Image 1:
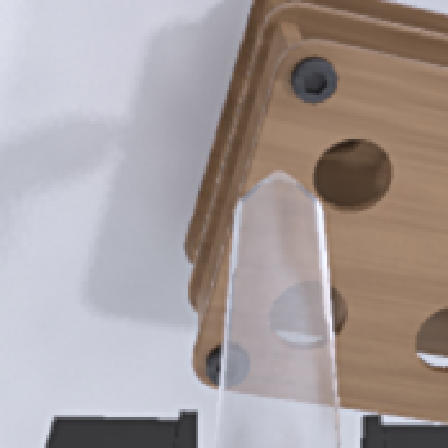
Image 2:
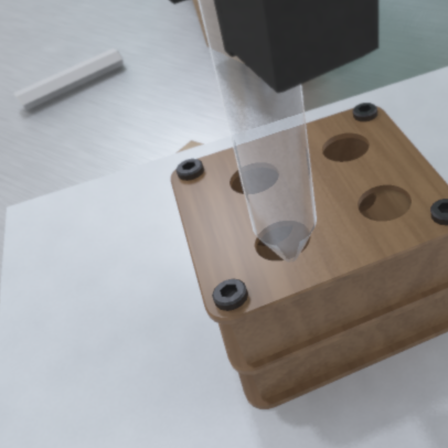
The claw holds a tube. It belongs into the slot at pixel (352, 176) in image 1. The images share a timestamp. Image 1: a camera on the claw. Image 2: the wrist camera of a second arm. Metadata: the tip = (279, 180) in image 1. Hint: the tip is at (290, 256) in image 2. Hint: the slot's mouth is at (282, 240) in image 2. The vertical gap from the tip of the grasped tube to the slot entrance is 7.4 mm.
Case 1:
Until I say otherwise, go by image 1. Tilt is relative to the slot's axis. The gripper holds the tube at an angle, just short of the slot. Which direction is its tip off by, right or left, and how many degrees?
Right, 7 degrees
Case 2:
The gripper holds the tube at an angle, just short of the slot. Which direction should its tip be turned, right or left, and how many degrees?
Left, 7 degrees
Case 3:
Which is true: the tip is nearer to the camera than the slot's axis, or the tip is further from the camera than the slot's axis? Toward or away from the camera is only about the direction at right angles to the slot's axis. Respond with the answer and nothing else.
nearer
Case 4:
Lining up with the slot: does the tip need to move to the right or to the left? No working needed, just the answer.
right
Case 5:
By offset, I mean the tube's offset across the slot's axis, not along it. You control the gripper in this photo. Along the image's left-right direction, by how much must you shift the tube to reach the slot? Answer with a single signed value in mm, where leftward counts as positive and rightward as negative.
-10 mm
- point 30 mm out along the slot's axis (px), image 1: (403, 295)
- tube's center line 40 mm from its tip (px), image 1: (278, 381)
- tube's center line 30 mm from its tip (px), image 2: (270, 138)
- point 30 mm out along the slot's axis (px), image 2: (249, 126)
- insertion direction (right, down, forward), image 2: [0.10, 0.75, 0.66]
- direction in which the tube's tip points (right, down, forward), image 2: [0.01, 0.69, 0.73]
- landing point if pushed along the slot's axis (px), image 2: (297, 281)
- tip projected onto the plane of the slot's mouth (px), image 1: (272, 155)
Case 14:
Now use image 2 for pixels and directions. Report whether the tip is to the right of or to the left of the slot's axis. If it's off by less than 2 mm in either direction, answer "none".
none
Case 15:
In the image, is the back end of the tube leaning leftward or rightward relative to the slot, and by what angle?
Rightward, 4°
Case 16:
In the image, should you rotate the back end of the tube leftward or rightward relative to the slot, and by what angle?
Leftward, 4°
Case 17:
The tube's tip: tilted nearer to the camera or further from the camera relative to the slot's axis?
further
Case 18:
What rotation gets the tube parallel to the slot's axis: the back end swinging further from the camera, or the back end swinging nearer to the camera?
further
